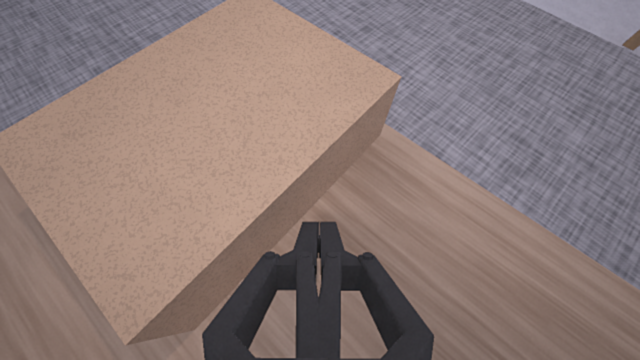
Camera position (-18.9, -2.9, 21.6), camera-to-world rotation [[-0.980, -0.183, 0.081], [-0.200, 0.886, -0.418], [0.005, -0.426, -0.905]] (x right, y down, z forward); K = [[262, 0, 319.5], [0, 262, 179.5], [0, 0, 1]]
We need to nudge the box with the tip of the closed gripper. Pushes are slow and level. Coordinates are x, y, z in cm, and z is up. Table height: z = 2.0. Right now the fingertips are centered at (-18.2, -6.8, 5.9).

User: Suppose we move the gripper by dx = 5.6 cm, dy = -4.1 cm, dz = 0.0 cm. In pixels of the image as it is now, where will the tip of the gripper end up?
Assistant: (252, 157)

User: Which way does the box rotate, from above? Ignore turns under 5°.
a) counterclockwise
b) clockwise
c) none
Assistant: c

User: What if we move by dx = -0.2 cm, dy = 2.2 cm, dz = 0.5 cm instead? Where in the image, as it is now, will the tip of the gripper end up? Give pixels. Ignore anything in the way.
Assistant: (314, 266)

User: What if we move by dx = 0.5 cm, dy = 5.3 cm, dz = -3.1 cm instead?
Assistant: (294, 322)
